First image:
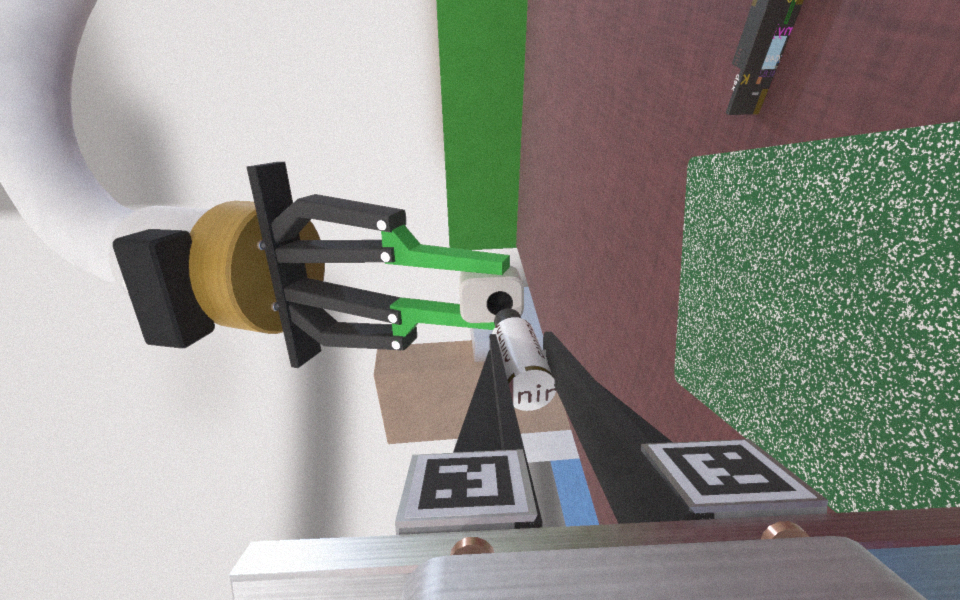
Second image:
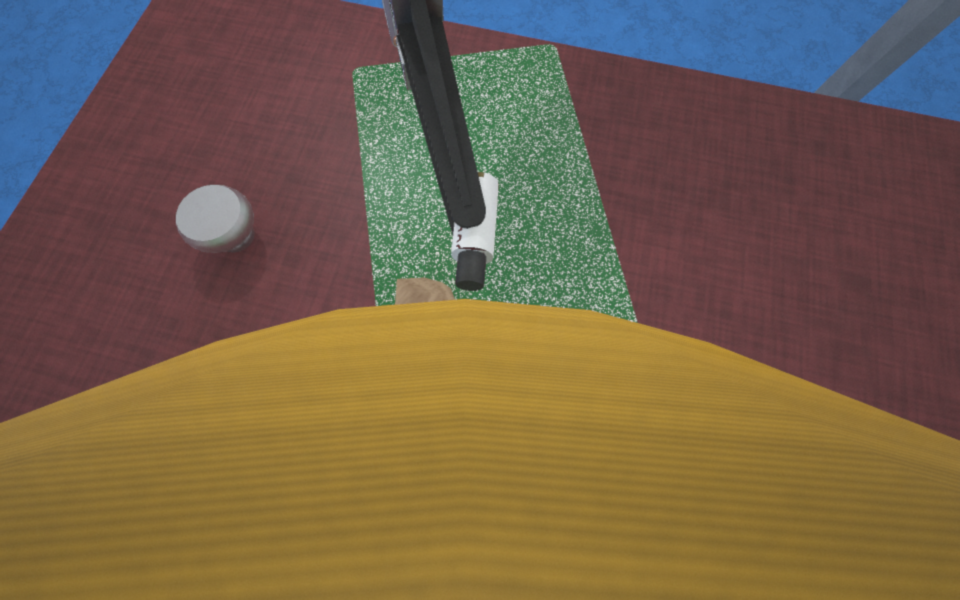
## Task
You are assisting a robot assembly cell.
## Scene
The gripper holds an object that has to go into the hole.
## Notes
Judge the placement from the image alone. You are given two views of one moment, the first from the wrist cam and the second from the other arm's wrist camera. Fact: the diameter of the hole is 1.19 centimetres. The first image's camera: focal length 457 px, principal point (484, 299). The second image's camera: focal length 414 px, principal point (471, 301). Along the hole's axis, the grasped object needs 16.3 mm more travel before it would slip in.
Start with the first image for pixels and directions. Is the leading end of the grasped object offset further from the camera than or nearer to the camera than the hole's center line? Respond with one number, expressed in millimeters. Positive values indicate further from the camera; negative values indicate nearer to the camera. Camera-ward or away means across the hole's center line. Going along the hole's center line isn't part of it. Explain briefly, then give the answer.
The first image: tip at (507, 319), hole at (499, 303)
The second image: tip at (469, 286), hole at (468, 327)
Let g be the gap along the axis, d the offset away from the first image's camera, and s the offset to the right in the first image
s ≈ 1.7 mm
In the first image it looks 7.2 mm out along the axis: 0.41 g + 0.91 d - 0.01 s = 7.2
In the second image it looks 15.6 mm out along the axis: 0.98 g - 0.04 d - 0.2 s = 15.6
Solving: g = 16.3 mm, d = 0.6 mm
=> 0.6

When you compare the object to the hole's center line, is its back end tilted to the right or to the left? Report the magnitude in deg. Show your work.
Tip at (507, 319)
30 mm back along its center line: (521, 362)
If it were straight, that would be at (516, 356)
The difference has a component of 4.4 px to the right
At about 2.87 px/mm, that's 4.4 / 2.87 = 1.5 mm
Its back end leans asin(1.5 / 30) = 3° that way, so its tip points to the left
=> right, 3°

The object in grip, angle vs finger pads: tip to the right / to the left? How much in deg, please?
left, 5°

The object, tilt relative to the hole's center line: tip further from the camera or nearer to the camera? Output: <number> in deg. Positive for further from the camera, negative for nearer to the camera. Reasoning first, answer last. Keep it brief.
If it were straight, the object would be seen about 26° from end-on
It's seen about 32° from end-on
Its back end leans 32 - 26 = 6° further from the camera, so its tip points nearer to the camera
=> -6
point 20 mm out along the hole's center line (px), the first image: (504, 323)
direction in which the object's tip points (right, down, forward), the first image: [-0.12, -0.46, 0.88]
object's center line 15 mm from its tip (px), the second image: (472, 250)
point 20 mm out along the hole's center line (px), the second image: (468, 275)
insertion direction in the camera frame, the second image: [0.00, 0.96, -0.26]
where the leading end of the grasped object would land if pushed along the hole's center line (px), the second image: (469, 328)
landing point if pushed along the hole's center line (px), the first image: (503, 304)

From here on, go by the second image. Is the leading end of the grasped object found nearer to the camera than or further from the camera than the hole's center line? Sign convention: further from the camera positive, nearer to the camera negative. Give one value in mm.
1.8
